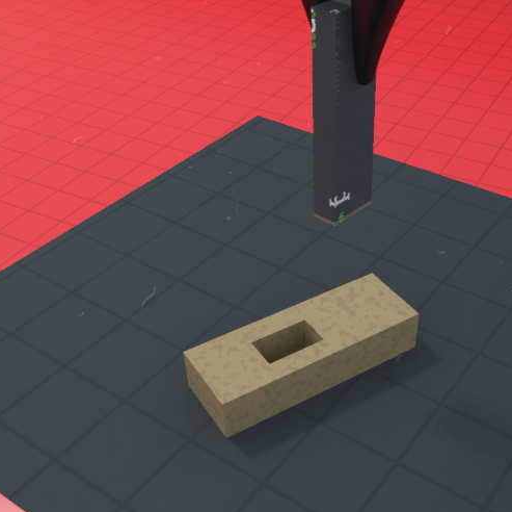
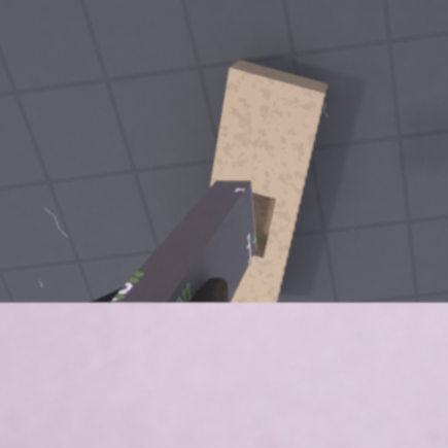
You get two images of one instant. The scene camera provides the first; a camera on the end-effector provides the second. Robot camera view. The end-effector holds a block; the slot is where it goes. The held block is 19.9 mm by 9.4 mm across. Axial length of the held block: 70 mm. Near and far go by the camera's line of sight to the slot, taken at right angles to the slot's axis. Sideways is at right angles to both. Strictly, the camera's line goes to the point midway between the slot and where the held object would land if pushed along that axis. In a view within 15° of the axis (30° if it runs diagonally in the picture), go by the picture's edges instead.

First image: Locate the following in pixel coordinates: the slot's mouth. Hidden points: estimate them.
[287, 341]
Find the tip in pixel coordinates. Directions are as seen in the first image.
[343, 210]
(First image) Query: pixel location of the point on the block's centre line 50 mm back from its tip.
[344, 70]
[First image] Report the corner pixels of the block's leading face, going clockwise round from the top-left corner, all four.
[314, 217], [350, 195], [371, 203], [334, 226]
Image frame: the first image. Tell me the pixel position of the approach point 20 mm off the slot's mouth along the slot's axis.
[286, 301]
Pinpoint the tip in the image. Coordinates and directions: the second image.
[237, 215]
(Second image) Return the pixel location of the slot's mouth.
[251, 224]
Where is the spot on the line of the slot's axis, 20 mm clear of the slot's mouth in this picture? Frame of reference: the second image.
[241, 246]
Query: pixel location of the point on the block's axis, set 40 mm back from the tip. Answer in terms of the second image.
[196, 277]
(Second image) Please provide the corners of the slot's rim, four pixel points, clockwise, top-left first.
[238, 188], [276, 198], [263, 258], [226, 249]
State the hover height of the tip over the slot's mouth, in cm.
5.08 cm
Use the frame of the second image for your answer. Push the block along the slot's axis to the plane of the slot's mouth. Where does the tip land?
[265, 162]
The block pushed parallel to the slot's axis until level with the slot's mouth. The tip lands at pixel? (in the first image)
[340, 318]
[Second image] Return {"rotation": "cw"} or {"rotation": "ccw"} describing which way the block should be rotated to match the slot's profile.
{"rotation": "cw"}
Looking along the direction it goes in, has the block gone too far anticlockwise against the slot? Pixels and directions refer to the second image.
Yes
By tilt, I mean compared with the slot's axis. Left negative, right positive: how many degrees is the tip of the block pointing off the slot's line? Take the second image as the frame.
2.1°
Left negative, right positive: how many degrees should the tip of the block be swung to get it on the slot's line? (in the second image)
-2.1°
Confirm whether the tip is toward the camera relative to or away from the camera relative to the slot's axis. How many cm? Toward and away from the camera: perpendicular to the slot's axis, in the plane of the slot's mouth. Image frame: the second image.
Toward, 2.37 cm
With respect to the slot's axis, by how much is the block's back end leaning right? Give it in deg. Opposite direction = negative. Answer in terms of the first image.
-0.4
